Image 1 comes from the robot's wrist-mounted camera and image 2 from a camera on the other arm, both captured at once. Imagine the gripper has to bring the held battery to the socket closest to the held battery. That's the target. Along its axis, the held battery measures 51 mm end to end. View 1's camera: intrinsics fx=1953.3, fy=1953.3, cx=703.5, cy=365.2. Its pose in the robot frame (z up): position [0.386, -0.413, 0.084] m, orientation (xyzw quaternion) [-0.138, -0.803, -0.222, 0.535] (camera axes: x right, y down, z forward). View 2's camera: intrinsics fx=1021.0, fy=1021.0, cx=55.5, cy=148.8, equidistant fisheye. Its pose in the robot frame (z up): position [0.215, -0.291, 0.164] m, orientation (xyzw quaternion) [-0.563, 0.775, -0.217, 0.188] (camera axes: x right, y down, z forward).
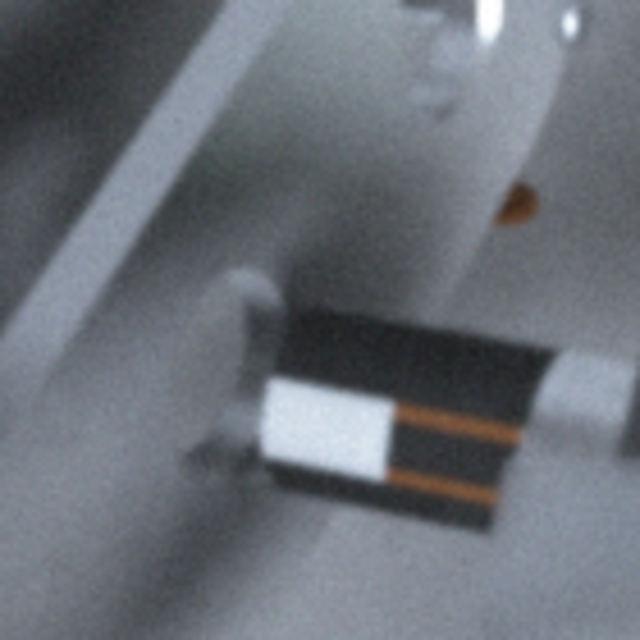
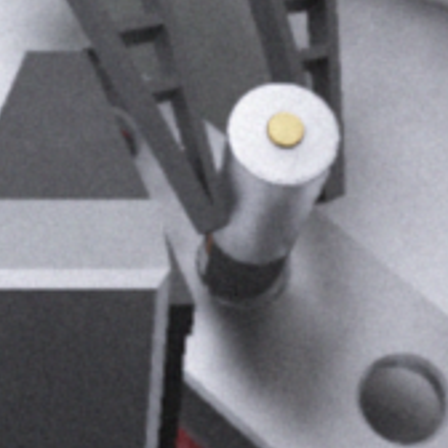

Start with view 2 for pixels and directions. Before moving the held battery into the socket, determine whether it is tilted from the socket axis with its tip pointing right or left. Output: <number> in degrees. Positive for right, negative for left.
-2

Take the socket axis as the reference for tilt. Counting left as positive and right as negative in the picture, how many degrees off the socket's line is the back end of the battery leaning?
-2°

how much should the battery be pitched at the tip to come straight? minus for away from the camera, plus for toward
+8°

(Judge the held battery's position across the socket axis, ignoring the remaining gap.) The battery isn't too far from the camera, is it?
No, it isn't.
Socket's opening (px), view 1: (239, 372)
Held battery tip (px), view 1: (301, 397)
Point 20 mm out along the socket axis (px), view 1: (478, 431)
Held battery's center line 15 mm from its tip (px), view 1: (491, 436)
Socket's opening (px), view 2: (244, 264)
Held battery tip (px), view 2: (240, 259)
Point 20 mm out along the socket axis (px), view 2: (257, 206)
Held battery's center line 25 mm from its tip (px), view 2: (259, 206)
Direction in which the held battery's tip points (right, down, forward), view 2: [0.06, 0.42, 0.91]
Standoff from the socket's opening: 5 mm
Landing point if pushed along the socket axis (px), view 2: (237, 271)
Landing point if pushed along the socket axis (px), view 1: (249, 384)
